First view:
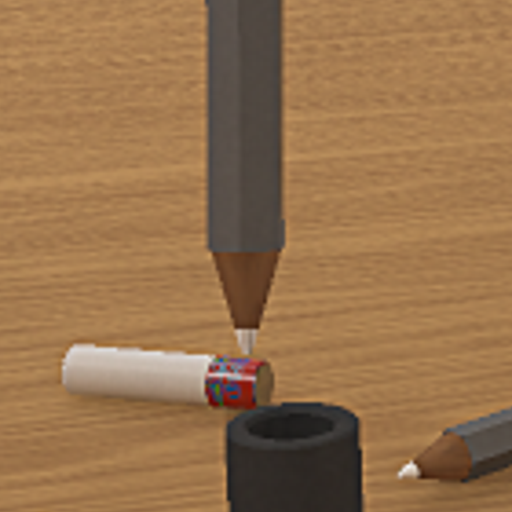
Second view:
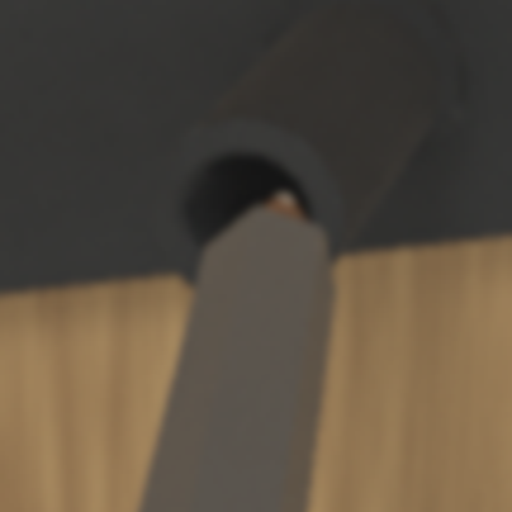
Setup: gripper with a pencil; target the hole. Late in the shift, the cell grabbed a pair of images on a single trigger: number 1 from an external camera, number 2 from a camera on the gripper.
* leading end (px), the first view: (247, 354)
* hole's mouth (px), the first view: (292, 423)
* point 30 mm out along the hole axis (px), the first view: (281, 199)
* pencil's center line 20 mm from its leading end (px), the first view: (246, 201)
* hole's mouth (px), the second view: (245, 217)
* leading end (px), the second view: (284, 201)
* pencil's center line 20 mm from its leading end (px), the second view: (264, 302)
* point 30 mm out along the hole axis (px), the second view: (144, 340)
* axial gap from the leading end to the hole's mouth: 8 mm
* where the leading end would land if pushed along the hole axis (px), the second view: (307, 172)
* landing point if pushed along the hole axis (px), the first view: (250, 414)
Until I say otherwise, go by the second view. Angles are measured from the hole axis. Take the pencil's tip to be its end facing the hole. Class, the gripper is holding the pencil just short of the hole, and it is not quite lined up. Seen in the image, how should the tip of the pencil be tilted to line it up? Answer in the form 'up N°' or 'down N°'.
down 4.0°
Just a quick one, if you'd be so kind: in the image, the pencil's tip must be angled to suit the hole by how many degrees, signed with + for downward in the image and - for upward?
+4.0°
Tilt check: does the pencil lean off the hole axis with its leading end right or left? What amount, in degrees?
9.8° left
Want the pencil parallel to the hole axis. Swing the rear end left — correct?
yes
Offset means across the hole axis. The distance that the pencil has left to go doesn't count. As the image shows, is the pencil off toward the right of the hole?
Yes
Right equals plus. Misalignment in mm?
5 mm
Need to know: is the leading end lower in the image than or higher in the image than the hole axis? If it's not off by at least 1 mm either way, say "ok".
higher
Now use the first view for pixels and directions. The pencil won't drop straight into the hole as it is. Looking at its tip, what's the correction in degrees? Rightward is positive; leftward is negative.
+2.4°
